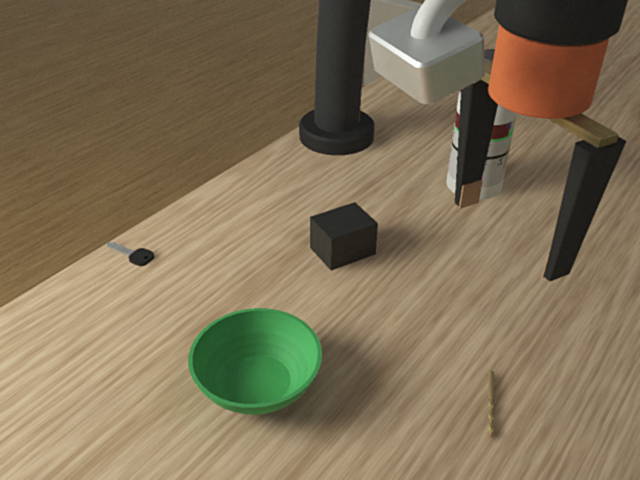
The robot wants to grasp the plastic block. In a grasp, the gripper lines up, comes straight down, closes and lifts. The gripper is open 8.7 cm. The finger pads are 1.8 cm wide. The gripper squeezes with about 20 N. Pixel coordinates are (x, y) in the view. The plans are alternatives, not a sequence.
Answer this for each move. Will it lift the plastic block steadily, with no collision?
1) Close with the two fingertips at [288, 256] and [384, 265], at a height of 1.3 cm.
No.
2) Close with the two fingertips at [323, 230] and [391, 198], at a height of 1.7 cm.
No.
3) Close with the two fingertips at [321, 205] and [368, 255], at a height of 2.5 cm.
Yes.
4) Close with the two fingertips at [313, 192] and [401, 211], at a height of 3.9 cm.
No.
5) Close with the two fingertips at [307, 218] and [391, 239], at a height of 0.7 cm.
No.
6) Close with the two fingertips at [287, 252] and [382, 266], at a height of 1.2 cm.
No.
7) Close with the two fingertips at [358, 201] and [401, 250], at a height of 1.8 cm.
No.
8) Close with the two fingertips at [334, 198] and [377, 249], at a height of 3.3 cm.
Yes.
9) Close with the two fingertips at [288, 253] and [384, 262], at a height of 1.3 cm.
No.
